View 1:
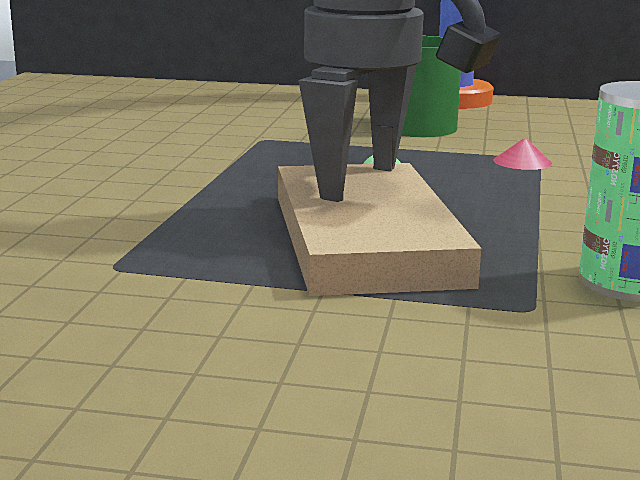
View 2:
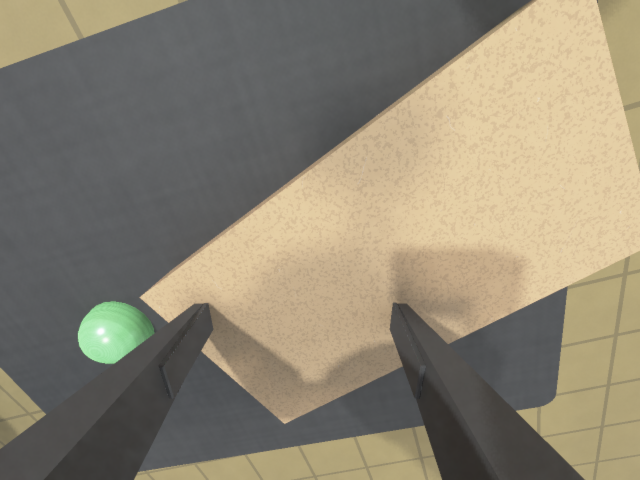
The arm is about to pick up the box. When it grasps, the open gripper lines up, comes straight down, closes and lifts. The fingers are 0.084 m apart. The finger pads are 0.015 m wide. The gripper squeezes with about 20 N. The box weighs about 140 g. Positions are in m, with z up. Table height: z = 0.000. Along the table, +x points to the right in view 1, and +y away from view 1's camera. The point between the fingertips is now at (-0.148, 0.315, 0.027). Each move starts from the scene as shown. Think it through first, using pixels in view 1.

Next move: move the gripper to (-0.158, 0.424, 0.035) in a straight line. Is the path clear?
Path of the gripper's tip: (359, 184) to (342, 137)
Height above the table: 0.027 m to 0.035 m
Nothing is in the way.
Answer: Yes.

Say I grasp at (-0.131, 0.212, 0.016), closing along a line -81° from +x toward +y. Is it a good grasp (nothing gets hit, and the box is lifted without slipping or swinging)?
Open fingertips: (376, 225) and (405, 271)
Their height above the table: 0.016 m
Way in: a finger hits the box at (366, 210).
Answer: No

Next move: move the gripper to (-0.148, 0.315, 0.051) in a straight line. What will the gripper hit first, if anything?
Path of the gripper's tip: (359, 184) to (359, 152)
Height above the table: 0.027 m to 0.051 m
Nothing is in the way.
Answer: Nothing
